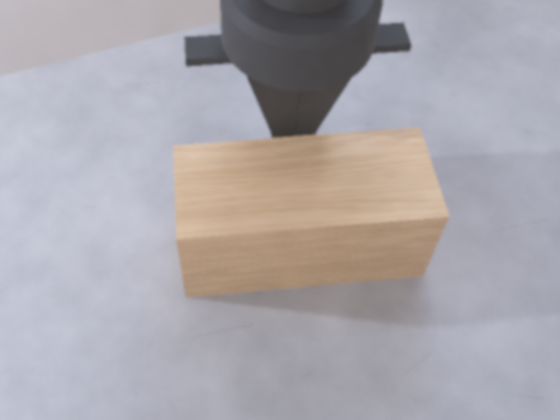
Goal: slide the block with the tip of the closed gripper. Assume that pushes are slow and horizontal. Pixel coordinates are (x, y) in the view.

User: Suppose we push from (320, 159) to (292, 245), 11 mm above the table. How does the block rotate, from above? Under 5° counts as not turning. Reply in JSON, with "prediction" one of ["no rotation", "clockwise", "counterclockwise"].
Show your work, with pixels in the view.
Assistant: In the view, it goes mostly down.
The center of mass is at (301, 212). Projected to the push's height, it's at (299, 233).
The push's line passes through the center of mass.
Pushing down, through the center of mass, slides it with almost no turn.
Answer: {"prediction": "no rotation"}
